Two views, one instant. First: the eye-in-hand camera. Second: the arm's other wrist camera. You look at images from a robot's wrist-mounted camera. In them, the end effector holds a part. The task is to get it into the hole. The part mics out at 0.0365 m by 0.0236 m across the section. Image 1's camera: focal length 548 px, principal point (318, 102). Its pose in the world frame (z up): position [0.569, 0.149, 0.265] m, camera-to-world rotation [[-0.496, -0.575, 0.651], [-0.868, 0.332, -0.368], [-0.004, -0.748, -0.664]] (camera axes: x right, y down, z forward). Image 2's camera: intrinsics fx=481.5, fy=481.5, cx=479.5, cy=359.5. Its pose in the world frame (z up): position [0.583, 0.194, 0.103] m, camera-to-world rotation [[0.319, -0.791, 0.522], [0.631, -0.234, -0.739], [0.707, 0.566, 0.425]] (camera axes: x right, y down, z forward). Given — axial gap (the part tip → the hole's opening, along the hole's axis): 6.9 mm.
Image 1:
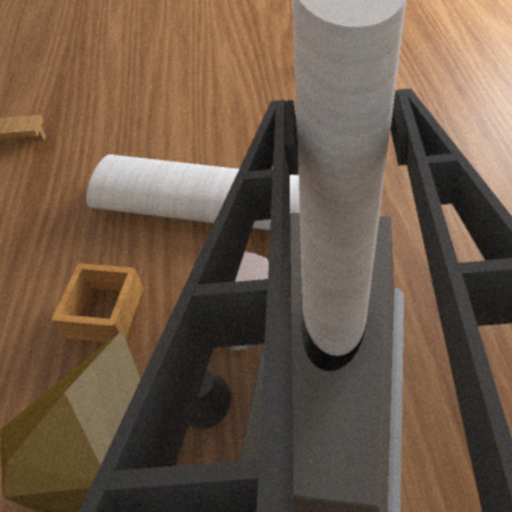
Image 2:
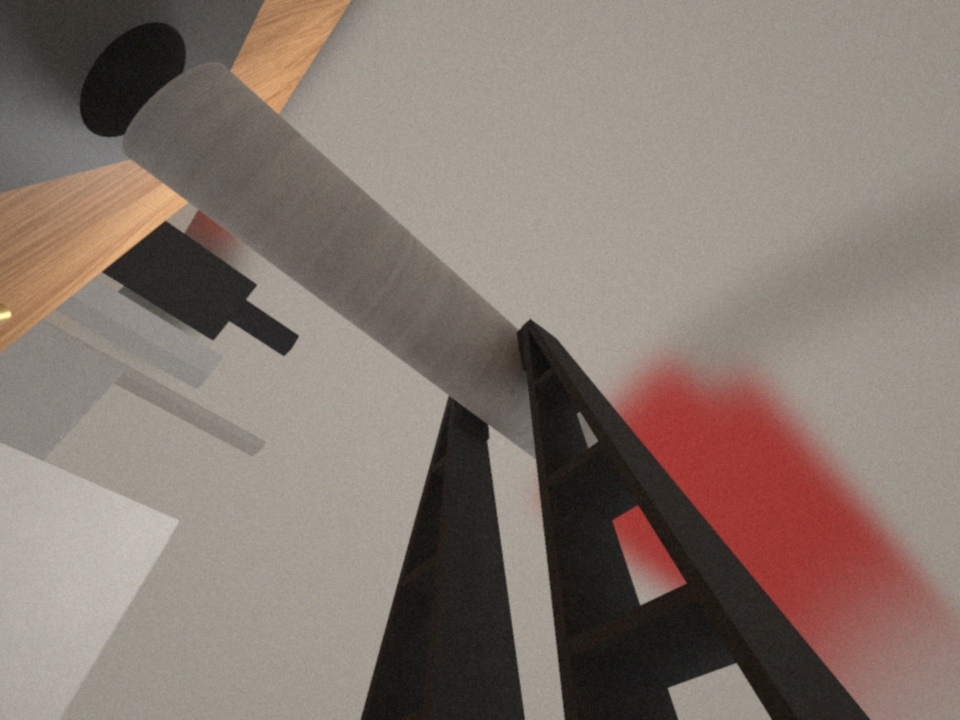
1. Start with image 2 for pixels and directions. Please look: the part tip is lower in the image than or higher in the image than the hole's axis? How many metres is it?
0.000 m
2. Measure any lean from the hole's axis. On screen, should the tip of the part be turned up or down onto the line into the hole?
down
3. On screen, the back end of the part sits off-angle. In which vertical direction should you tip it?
Up
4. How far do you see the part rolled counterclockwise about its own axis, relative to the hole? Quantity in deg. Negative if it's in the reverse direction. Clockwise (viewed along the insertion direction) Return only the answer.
10
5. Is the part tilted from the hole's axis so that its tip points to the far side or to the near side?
near side
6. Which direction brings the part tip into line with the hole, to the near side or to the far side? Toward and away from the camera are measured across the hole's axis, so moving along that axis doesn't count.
near side
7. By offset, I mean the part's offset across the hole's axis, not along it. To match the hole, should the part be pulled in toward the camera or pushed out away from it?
Pulled in
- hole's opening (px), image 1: (333, 321)
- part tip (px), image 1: (334, 305)
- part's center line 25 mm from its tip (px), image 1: (336, 269)
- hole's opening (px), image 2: (139, 82)
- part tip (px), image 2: (179, 109)
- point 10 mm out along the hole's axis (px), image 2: (191, 117)
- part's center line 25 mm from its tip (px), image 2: (285, 197)
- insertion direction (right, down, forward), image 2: [-0.78, -0.49, -0.39]
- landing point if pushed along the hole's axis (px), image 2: (144, 85)
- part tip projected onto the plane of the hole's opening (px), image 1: (336, 315)
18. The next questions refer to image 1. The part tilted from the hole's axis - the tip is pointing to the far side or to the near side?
far side
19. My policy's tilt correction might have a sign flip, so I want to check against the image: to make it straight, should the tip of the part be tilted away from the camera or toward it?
The tip should be tilted toward the camera.
